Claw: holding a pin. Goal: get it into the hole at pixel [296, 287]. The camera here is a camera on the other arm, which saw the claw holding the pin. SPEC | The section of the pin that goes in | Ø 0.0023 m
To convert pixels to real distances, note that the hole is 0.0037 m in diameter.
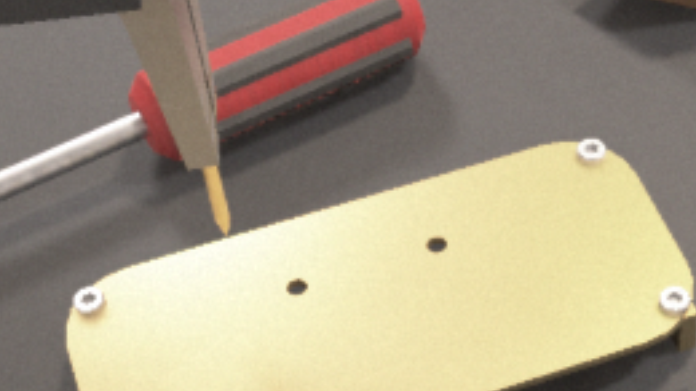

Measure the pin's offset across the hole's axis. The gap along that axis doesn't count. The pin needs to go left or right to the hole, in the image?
Right
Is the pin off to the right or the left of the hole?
It's off to the left.
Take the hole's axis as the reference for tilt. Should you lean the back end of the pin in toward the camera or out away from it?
toward
